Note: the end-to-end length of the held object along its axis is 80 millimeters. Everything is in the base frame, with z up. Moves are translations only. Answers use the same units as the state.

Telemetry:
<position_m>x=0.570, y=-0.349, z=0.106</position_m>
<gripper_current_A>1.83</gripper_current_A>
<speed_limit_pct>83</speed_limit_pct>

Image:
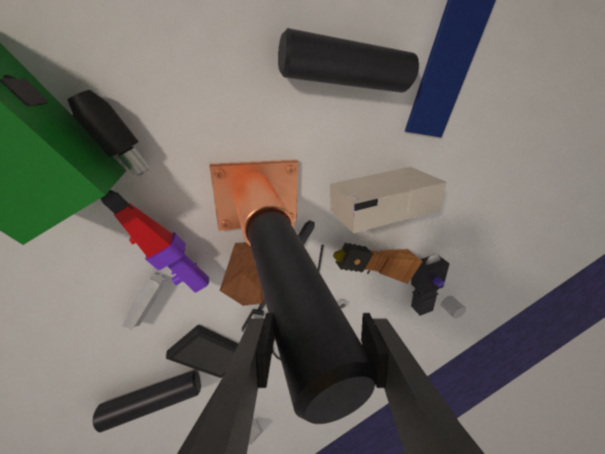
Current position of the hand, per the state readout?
x=0.570, y=-0.349, z=0.106
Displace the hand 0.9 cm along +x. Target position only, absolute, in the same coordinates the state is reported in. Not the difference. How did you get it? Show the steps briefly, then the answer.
Now at x=0.570, y=-0.349, z=0.106
Move by x=0.009, y=0.000, z=0.000
x: 0.570 + 0.009 = 0.579
y: -0.349 + 0.000 = -0.349
z: 0.106 + 0.000 = 0.106
So: x=0.579, y=-0.349, z=0.106
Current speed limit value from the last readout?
83%
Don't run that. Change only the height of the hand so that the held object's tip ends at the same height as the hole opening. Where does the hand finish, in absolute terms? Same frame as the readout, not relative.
x=0.570, y=-0.349, z=0.106
